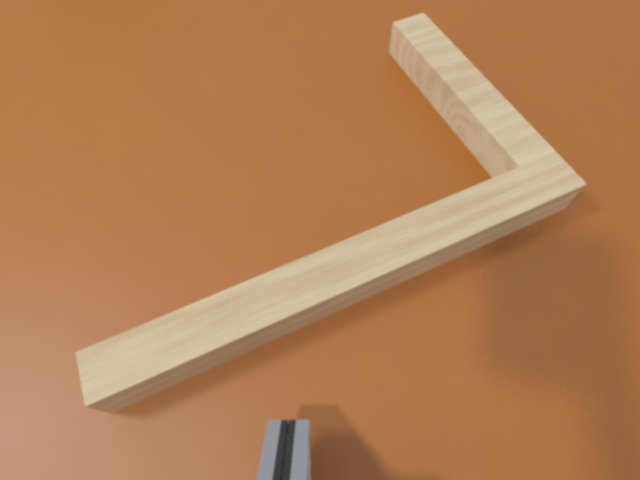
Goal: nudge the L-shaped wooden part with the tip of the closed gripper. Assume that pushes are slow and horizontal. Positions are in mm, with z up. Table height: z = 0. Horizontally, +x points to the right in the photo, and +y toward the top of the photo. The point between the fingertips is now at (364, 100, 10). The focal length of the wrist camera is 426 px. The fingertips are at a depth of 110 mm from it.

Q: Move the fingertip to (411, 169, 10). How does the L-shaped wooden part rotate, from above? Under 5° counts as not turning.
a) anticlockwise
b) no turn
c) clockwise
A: b
